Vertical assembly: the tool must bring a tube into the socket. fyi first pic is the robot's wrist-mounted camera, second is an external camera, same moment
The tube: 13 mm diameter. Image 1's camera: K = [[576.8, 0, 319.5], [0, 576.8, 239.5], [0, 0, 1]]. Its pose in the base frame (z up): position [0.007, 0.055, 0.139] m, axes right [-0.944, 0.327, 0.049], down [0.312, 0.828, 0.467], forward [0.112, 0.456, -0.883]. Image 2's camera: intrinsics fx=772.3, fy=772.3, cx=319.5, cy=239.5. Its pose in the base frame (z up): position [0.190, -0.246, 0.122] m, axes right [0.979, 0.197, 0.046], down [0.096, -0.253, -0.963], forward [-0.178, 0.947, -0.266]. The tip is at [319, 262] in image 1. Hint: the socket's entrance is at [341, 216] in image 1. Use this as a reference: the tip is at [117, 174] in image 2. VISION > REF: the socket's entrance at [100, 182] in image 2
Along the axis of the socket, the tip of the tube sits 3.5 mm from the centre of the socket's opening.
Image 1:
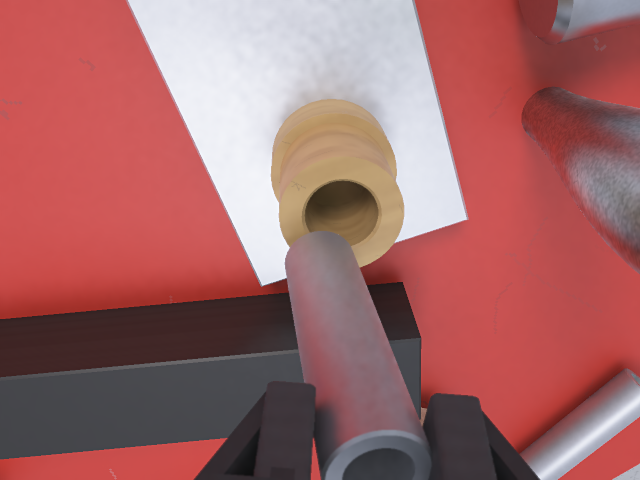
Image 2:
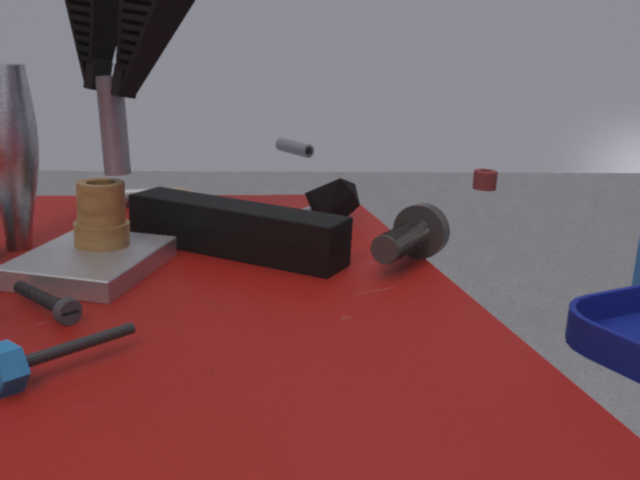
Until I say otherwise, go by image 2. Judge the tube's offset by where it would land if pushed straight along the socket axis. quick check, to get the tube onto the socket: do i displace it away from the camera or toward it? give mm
toward the camera, 2.3 mm

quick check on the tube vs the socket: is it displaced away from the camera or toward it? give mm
away from the camera, 2.3 mm

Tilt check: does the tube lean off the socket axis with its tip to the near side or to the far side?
Near side

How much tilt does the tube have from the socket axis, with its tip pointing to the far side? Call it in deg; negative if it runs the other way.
-3.7

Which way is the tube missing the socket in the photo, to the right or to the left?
It's missing it to the right.

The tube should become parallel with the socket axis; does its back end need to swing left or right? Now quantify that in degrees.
3.6° right

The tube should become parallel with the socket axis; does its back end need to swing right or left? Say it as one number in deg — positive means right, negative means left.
3.6
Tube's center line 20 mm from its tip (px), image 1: [337, 326]
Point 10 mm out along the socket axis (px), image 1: [346, 241]
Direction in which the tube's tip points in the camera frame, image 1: [-0.14, -0.46, 0.88]
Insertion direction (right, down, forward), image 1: [-0.05, -0.47, 0.88]
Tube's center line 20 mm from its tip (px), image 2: [114, 133]
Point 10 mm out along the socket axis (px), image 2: [99, 162]
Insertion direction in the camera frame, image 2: [-0.05, 0.96, 0.27]
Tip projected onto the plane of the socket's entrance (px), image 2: [118, 181]
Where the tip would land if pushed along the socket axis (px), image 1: [318, 253]

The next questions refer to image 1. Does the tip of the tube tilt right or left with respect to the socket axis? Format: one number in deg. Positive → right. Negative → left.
-5.1
